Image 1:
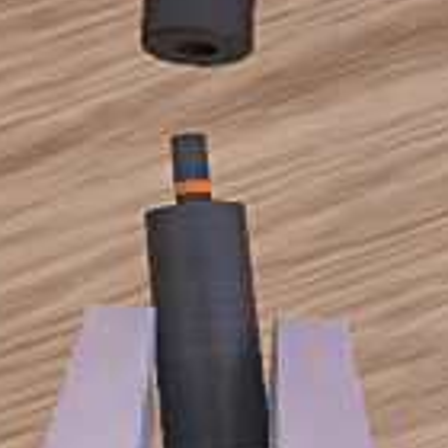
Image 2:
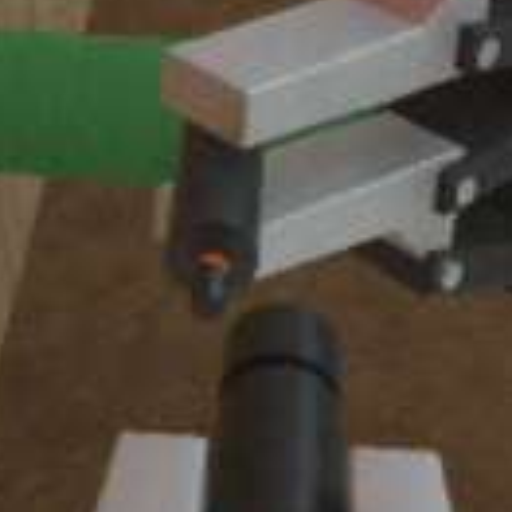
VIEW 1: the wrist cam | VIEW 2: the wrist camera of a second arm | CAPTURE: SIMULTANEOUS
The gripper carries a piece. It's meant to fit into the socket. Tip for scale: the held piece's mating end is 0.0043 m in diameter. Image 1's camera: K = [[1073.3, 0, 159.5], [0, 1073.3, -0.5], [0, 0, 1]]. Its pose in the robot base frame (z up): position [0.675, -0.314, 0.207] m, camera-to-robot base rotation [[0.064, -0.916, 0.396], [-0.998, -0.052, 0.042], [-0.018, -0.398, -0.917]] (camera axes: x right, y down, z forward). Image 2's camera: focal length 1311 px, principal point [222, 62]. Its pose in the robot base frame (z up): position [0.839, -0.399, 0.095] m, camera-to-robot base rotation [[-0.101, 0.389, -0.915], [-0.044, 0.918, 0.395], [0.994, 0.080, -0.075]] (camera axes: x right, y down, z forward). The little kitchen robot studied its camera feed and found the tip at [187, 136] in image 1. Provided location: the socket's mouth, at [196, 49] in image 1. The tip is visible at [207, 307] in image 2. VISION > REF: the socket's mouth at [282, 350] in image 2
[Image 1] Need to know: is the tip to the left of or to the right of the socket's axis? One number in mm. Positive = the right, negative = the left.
0

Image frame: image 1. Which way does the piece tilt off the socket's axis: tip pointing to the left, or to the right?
Left

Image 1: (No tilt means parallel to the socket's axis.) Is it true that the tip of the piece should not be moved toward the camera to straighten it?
Yes

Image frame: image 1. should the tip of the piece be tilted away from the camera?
yes

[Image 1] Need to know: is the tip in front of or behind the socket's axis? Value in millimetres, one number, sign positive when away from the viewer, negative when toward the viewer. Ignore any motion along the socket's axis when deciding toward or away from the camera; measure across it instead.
9

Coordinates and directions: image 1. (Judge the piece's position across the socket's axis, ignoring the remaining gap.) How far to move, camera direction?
9 mm toward the camera.
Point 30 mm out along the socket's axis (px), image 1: [181, 323]
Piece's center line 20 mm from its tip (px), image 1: [204, 310]
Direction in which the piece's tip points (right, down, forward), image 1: [-0.08, -0.93, 0.35]
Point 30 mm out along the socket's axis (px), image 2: [289, 214]
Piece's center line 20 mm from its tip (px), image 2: [216, 202]
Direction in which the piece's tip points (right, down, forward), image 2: [-0.05, 0.52, -0.85]
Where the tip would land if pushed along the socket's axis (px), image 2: [201, 347]
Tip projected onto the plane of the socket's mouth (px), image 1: [191, 73]

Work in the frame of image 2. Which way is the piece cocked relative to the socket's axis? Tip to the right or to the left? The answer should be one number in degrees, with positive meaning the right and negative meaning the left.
2
